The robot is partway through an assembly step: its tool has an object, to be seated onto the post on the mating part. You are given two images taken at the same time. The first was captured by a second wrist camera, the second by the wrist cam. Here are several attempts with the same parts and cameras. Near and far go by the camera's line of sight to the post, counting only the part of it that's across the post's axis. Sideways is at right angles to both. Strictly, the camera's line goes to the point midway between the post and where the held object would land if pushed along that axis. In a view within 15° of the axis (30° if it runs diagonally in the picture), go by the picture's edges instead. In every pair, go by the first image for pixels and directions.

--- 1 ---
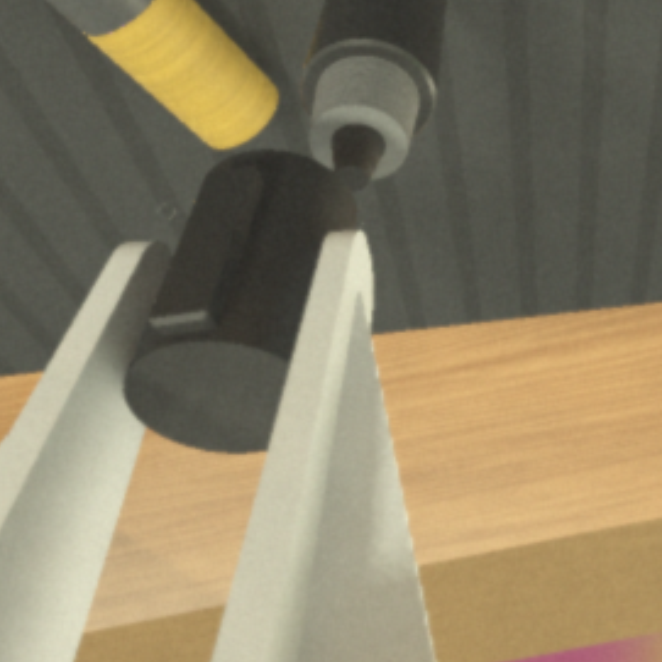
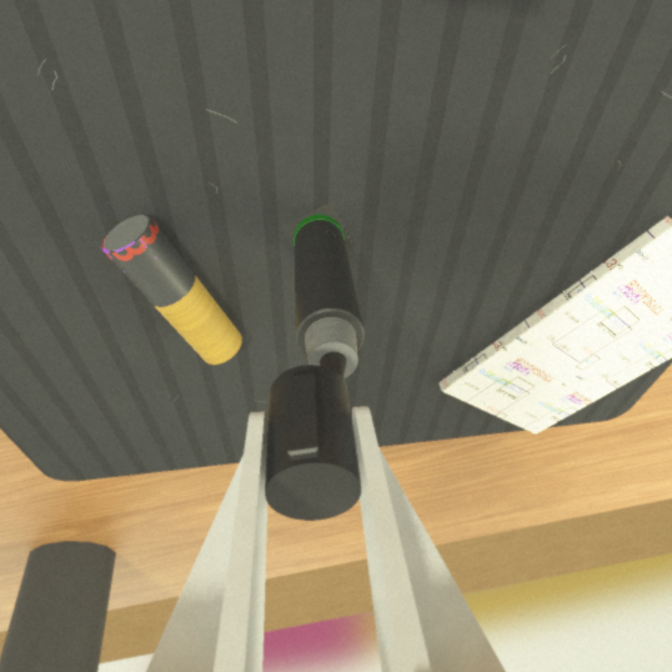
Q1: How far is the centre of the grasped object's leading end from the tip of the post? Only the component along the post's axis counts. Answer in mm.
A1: 8.5 mm

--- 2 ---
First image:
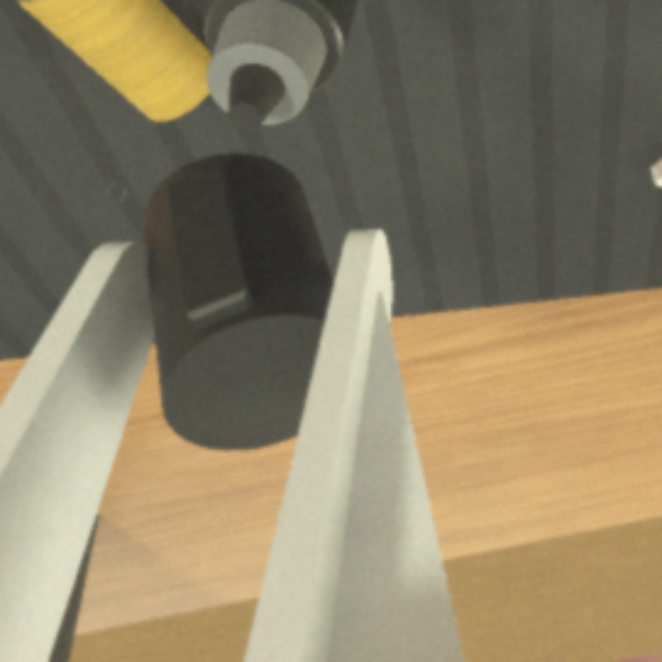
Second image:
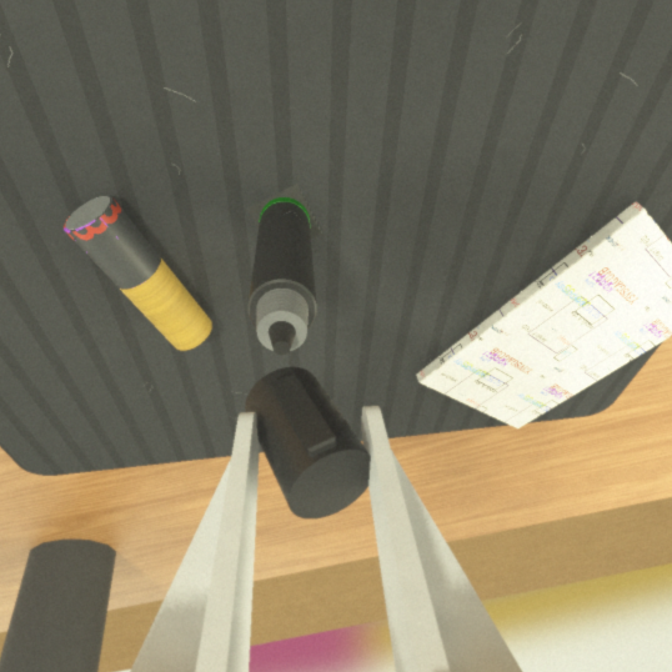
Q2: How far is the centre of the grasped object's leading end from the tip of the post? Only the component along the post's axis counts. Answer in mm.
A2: 14.7 mm

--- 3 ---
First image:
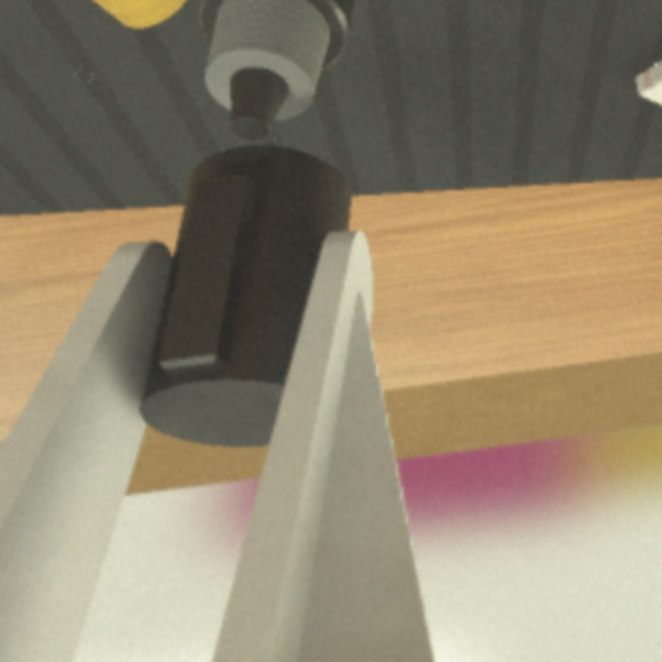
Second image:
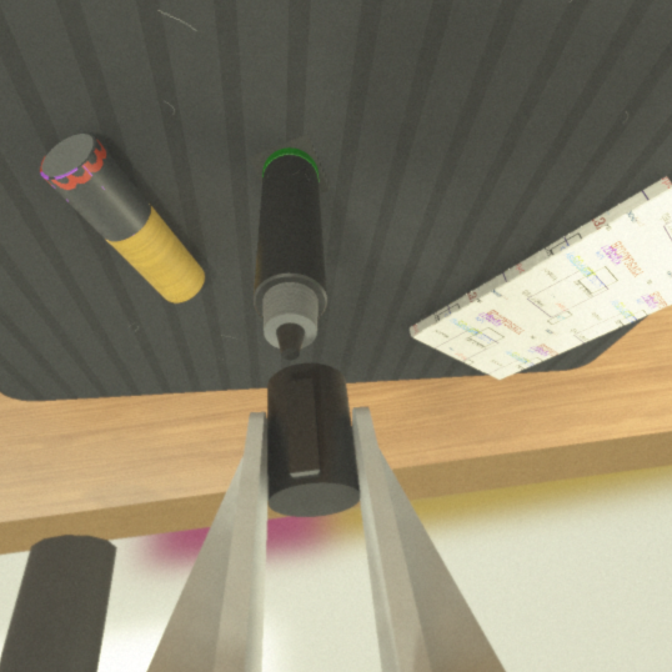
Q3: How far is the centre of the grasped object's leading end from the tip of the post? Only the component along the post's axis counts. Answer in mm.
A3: 8.4 mm

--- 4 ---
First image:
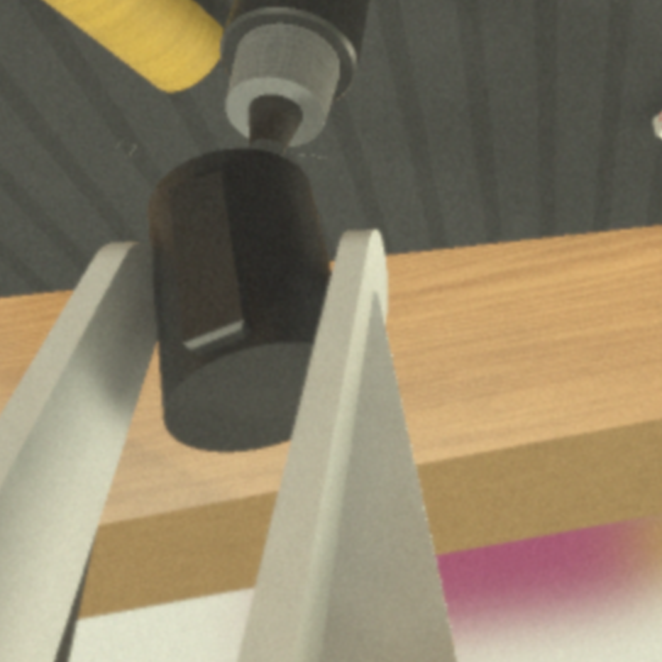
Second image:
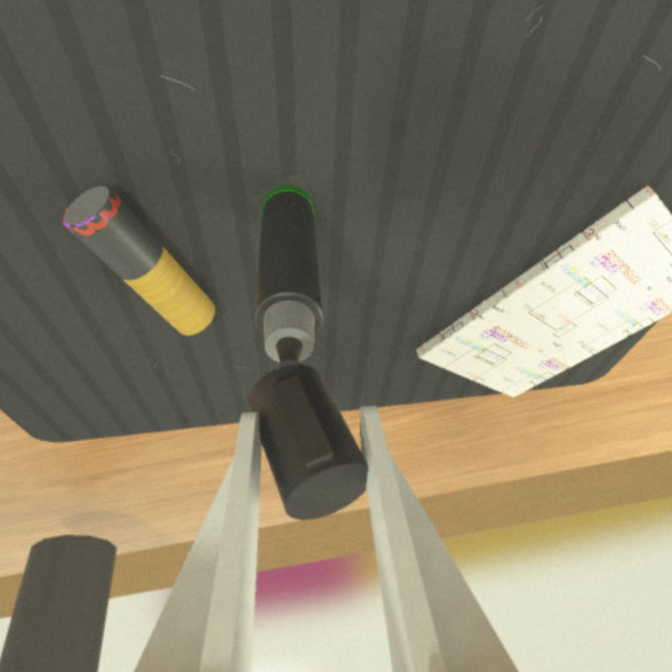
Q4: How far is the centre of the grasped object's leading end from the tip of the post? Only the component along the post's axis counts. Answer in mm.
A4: 13.2 mm

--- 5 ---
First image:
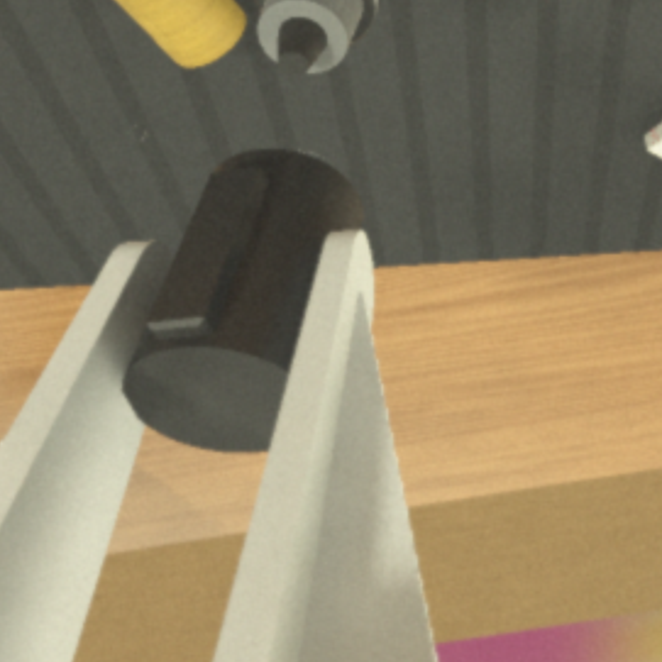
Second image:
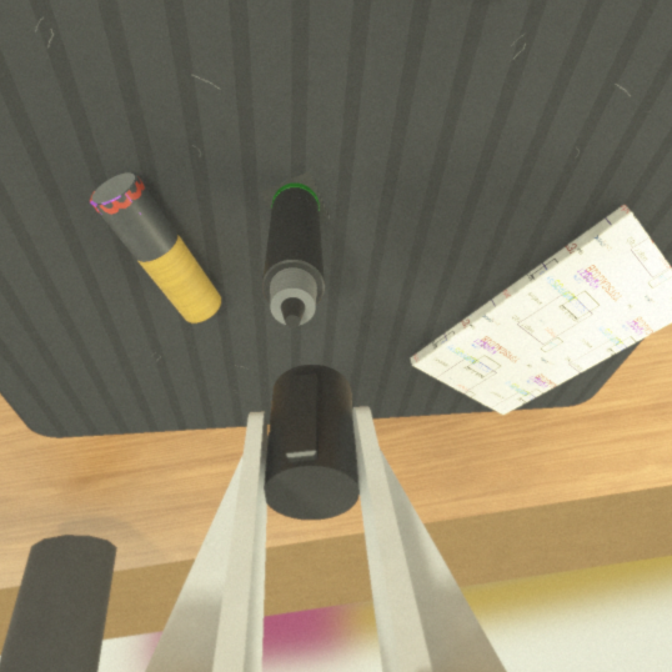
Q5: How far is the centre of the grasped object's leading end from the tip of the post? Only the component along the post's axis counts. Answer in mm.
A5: 30.1 mm

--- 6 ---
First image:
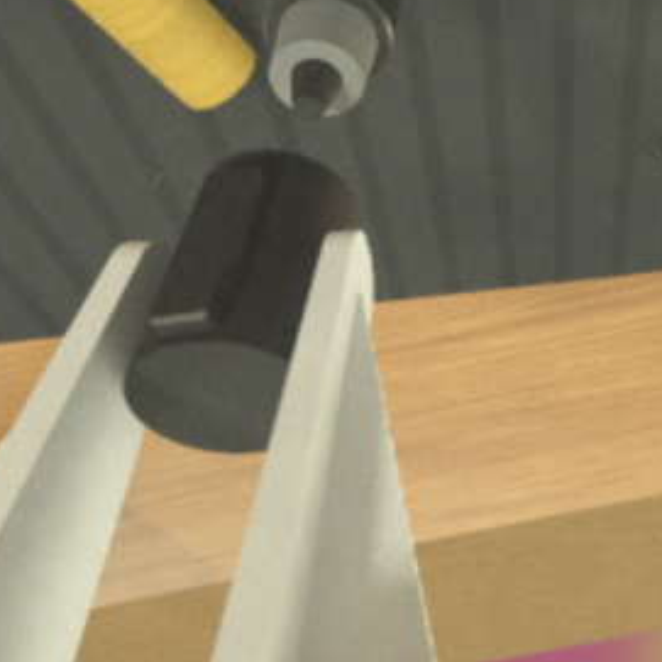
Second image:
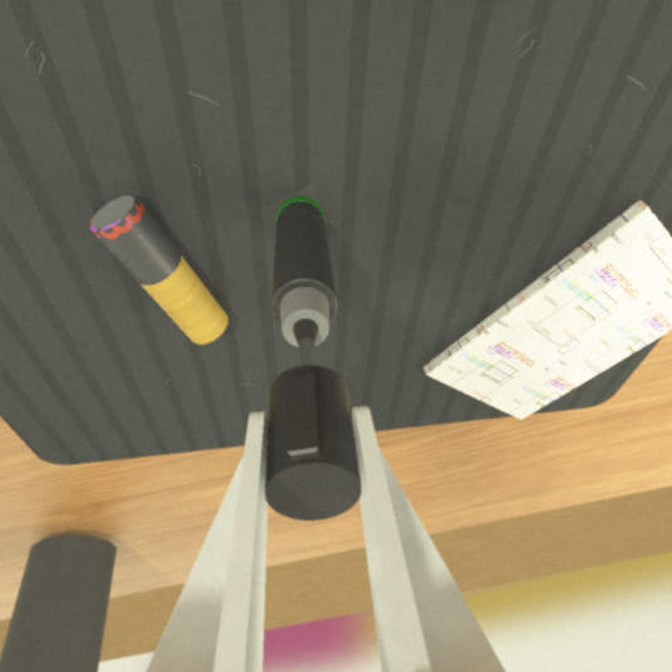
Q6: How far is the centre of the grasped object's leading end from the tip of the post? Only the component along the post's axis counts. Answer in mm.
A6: 20.1 mm
